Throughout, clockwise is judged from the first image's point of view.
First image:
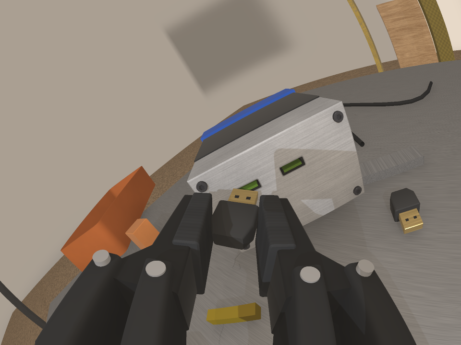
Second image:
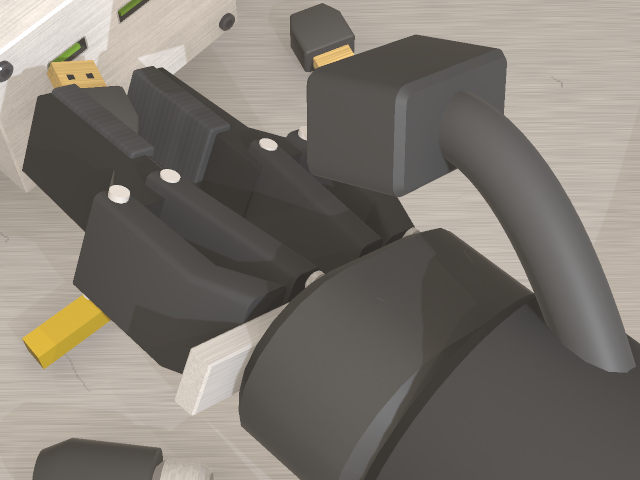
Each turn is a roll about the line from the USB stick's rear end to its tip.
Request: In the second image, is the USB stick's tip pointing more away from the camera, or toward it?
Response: Away
